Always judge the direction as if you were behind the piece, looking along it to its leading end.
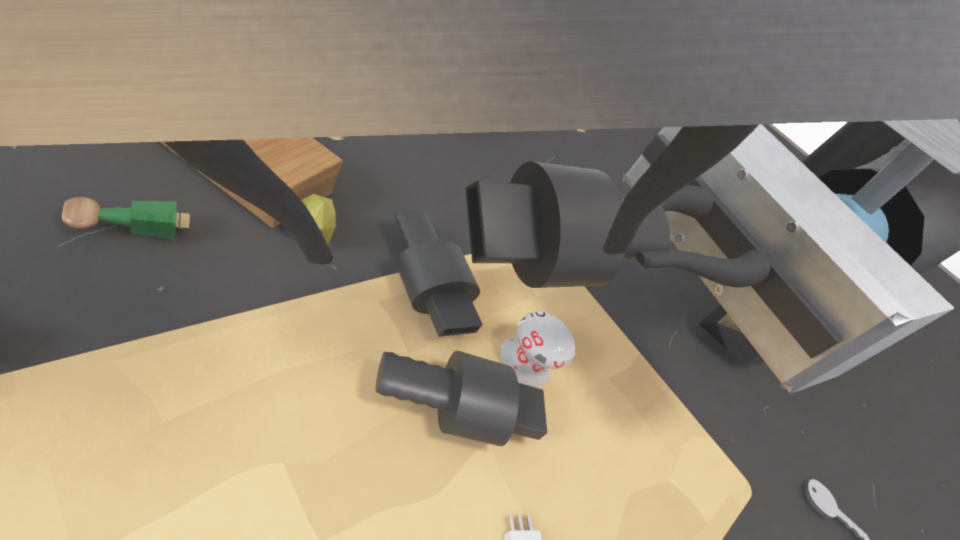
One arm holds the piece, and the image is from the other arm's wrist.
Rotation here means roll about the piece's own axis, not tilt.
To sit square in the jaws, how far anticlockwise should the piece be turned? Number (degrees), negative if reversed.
-30.4
